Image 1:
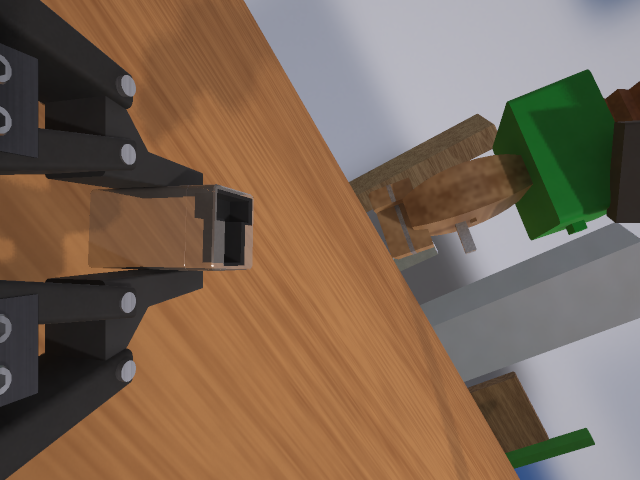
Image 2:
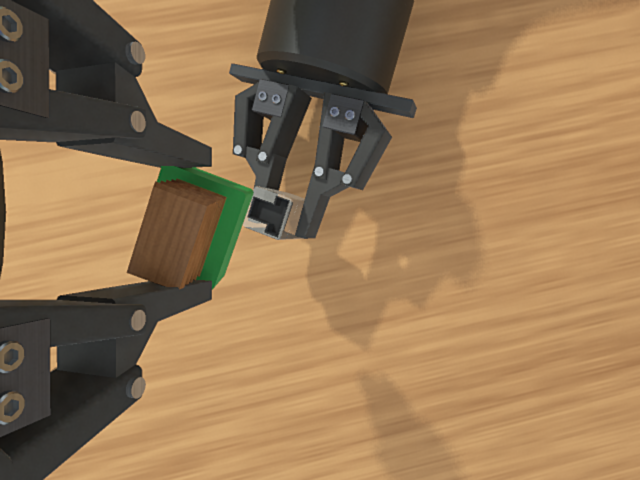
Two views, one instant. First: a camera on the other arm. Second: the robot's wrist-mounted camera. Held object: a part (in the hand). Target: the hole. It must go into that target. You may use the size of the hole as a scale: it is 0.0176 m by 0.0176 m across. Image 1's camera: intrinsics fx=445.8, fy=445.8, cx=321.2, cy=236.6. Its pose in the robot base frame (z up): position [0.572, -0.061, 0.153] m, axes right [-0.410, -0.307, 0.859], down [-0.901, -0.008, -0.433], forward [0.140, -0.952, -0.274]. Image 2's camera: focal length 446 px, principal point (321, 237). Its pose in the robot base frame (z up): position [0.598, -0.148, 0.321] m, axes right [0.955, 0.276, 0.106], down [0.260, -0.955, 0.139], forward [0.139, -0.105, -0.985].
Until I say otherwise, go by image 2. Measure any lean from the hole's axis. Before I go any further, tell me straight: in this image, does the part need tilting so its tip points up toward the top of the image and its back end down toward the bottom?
No

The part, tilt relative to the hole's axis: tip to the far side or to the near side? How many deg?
Far side, 19 degrees

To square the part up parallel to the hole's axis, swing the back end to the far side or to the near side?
Far side

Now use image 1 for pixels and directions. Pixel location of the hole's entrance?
(235, 229)

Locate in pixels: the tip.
(383, 229)

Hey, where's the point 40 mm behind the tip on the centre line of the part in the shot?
(554, 167)

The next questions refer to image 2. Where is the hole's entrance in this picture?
(266, 212)

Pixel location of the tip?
(224, 210)

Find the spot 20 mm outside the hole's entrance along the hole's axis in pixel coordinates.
(247, 211)

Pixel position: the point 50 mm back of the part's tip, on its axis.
(185, 229)

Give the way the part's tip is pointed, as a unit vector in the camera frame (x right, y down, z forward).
[0.01, -0.18, 0.98]

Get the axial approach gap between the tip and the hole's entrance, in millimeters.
39.6 mm

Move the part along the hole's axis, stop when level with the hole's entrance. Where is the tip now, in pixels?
(266, 213)

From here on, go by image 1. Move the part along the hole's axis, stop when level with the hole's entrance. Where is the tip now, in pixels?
(236, 229)

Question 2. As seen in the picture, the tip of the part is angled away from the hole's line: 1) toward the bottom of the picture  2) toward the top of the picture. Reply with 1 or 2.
1
